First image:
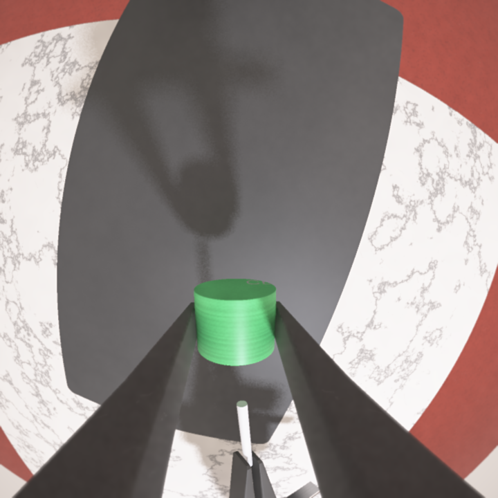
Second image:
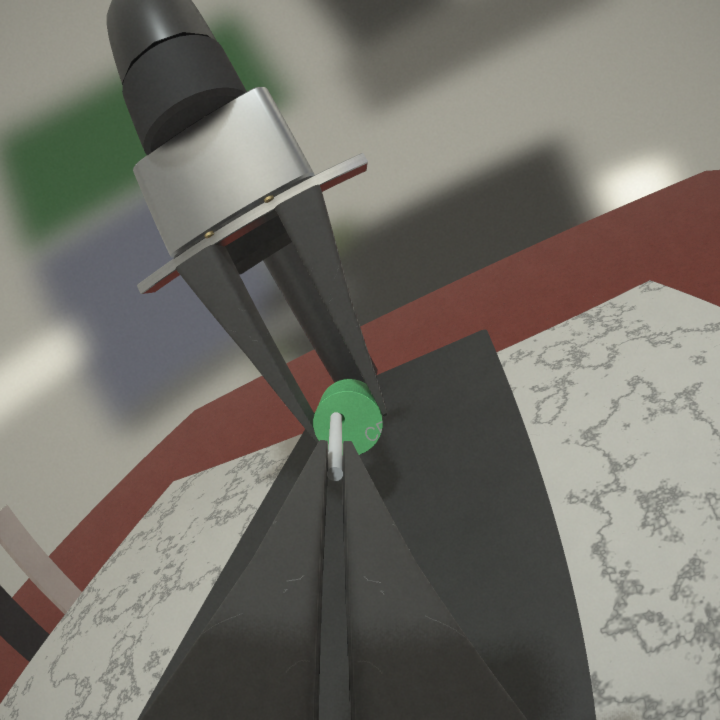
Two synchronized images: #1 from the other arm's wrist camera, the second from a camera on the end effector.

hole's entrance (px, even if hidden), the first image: (229, 350)
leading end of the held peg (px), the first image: (241, 404)
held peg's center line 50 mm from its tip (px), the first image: (248, 461)
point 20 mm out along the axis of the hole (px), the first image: (231, 386)
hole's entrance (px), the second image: (338, 419)
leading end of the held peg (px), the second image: (336, 417)
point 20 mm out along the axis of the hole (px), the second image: (335, 433)
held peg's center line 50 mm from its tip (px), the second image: (335, 470)
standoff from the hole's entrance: 24.9 mm
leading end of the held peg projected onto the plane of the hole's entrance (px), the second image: (339, 401)
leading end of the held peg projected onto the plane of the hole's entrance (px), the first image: (241, 359)
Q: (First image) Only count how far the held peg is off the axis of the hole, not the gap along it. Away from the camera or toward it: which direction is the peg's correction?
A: Away from the camera.
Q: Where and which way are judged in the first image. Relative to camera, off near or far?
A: Near
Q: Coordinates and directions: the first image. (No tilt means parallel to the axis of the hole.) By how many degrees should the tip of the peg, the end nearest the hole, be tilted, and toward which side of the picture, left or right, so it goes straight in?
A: 3° to the right
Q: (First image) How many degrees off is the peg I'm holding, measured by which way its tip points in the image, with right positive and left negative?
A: -3°
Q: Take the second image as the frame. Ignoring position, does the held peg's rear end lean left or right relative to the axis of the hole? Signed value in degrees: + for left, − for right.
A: -4
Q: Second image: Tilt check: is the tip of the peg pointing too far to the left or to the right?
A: left
